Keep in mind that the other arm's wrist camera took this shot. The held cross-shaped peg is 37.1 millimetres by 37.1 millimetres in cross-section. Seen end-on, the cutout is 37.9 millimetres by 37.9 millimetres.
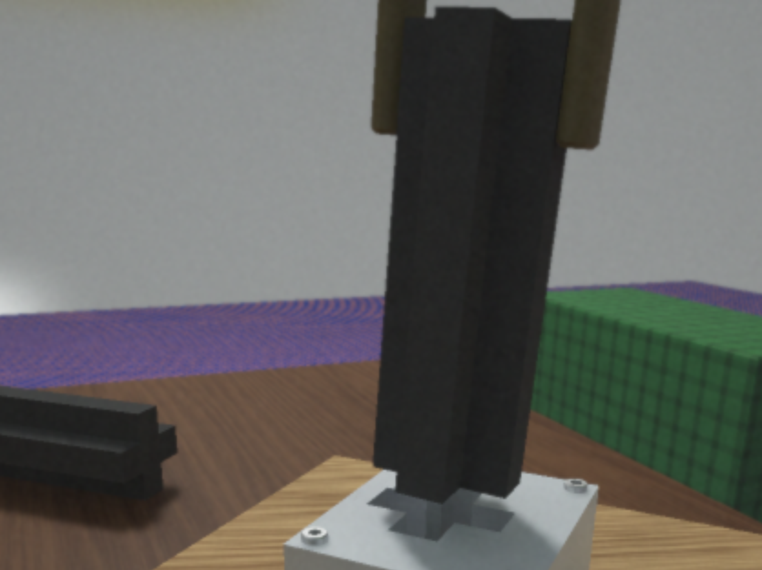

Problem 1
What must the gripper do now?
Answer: Swing the held cross-shaped peg's back end 3° to the left, pivoting on its tip. Shift the held cross-shaped peg 1 mm to the left. Then slide it straight in.
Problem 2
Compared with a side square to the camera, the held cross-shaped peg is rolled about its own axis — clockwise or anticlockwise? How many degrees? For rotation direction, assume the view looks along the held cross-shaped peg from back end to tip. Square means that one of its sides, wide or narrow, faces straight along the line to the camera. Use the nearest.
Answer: Clockwise, 19°
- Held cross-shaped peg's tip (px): x=445, y=474
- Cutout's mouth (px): x=440, y=508
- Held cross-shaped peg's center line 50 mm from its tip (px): x=465, y=284
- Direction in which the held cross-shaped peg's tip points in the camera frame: [-0.08, 0.94, 0.34]
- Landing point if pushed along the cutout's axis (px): x=444, y=509
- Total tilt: 3°
